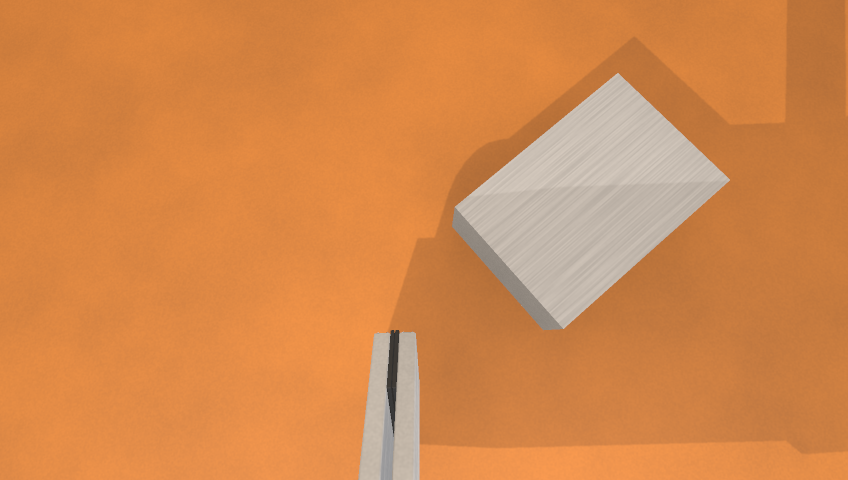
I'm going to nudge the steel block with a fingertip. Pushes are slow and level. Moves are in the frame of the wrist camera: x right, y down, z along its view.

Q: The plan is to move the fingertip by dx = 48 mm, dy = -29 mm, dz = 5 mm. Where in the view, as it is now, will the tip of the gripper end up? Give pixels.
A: (574, 248)

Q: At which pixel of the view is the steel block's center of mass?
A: (579, 205)

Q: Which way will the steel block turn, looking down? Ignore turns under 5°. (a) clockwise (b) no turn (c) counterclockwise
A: c

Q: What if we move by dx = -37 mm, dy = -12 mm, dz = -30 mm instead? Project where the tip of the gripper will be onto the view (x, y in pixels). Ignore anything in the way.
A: (203, 335)
